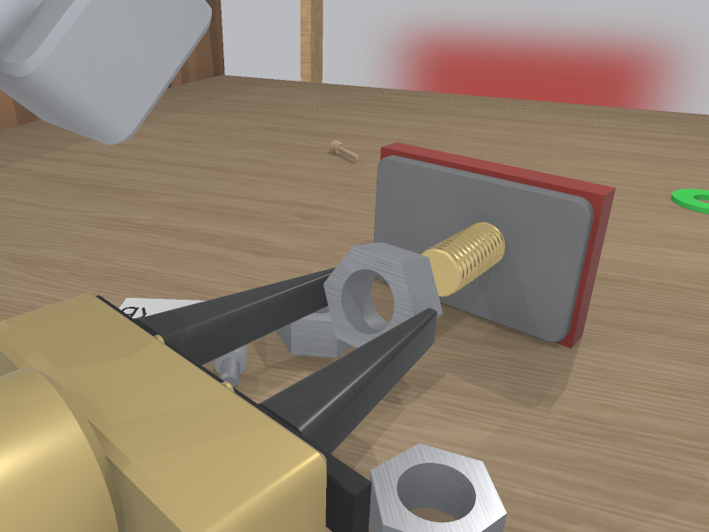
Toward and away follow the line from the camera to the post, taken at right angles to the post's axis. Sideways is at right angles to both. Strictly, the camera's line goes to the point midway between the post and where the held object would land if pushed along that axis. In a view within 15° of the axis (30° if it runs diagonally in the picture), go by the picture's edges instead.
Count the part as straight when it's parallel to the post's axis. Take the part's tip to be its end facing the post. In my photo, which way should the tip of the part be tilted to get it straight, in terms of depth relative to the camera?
Toward the camera

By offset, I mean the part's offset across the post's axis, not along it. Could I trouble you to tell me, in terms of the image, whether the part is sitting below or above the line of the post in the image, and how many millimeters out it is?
Above, 1.4 mm

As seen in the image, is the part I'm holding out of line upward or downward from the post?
upward

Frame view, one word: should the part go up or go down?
down

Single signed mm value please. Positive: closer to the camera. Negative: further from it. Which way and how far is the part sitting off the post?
5.7

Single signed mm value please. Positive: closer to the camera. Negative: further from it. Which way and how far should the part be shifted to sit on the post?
-5.7

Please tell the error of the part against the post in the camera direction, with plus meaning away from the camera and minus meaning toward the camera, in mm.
-5.7 mm

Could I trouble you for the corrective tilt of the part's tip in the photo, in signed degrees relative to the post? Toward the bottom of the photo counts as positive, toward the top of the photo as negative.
-10°
